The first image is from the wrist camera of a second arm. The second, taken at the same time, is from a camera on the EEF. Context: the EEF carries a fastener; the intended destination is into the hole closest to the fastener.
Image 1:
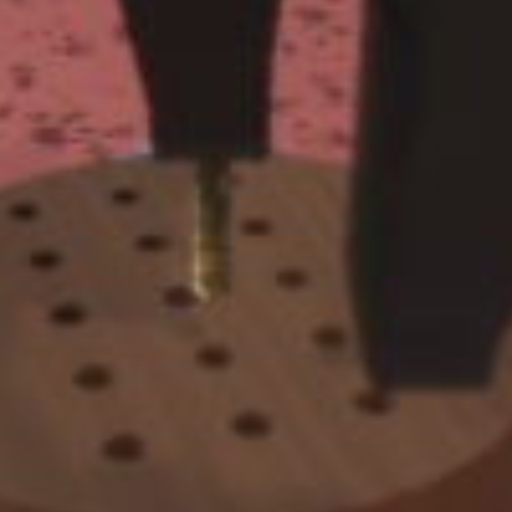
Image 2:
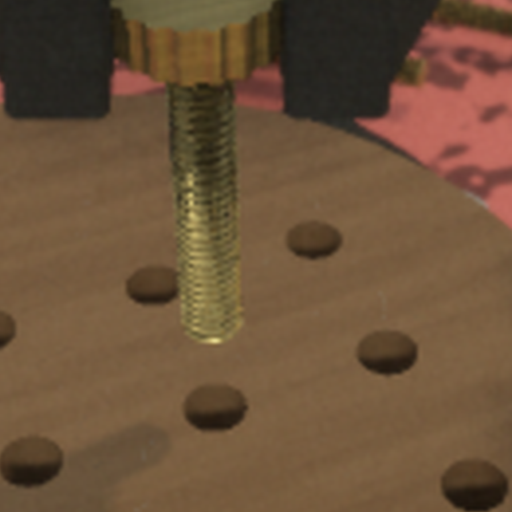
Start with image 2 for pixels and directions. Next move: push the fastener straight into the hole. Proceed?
Yes. It's lined up and straight, so slide it straight in.
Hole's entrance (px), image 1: [215, 356]
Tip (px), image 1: [213, 289]
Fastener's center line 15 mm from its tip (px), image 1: [212, 205]
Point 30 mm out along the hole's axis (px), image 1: [211, 191]
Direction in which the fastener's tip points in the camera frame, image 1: [0.04, 0.84, 0.54]
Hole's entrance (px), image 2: [214, 407]
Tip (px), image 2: [212, 324]
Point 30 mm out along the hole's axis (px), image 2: [201, 188]
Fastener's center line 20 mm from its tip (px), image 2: [204, 164]
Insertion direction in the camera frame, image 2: [0.05, 0.82, 0.57]
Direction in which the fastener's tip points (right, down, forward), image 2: [0.04, 0.82, 0.57]
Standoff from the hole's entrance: 12.7 mm
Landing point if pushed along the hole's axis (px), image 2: [216, 407]
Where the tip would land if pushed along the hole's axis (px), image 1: [215, 357]
